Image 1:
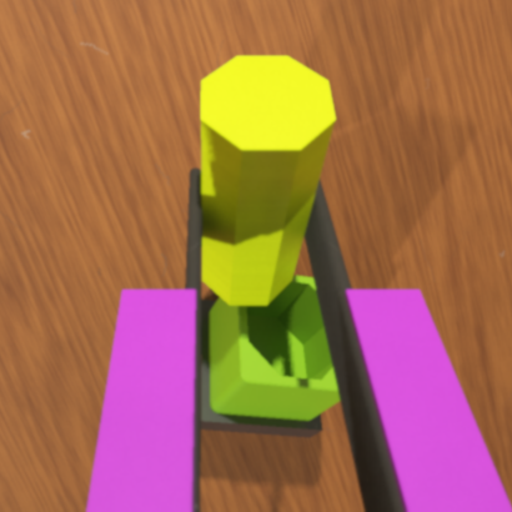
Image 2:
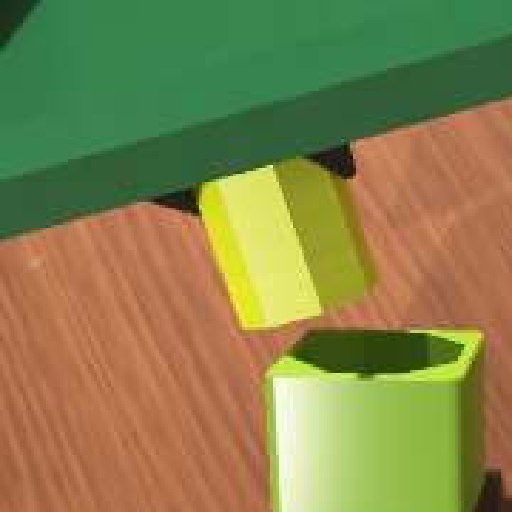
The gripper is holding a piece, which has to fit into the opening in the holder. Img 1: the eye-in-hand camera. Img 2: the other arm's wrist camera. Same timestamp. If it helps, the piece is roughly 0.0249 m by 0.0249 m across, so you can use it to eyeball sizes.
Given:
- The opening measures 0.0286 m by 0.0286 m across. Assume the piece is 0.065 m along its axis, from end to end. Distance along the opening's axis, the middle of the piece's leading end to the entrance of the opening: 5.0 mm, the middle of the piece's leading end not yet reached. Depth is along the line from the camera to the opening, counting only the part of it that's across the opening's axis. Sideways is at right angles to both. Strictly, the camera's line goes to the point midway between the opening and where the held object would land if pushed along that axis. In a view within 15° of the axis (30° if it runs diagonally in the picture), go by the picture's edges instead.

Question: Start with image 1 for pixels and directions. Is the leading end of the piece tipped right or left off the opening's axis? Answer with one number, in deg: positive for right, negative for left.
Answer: 12

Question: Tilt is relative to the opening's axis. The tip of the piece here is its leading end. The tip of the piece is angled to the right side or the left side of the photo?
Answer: It is angled to the right side.

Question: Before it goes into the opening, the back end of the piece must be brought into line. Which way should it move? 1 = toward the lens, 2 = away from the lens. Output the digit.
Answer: 2

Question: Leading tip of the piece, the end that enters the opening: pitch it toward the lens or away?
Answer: Toward the lens

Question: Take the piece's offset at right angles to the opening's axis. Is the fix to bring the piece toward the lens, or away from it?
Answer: Toward the lens, 2 mm.

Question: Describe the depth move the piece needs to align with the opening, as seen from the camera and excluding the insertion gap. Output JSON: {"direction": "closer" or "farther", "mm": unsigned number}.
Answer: {"direction": "closer", "mm": 2}
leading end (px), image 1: [246, 264]
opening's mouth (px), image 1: [295, 326]
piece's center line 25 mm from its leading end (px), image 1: [252, 215]
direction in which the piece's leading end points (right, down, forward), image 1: [0.00, 0.60, 0.80]
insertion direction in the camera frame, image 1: [-0.28, 0.59, 0.75]
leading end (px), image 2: [312, 304]
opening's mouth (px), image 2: [380, 351]
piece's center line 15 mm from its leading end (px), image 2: [285, 227]
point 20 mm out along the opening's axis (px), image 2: [377, 239]
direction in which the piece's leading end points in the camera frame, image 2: [0.27, 0.93, 0.26]
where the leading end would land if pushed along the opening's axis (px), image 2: [313, 329]
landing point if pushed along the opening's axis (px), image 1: [240, 272]

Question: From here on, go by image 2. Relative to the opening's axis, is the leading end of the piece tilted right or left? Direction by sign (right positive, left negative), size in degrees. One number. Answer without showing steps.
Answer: 16

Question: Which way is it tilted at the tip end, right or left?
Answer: right
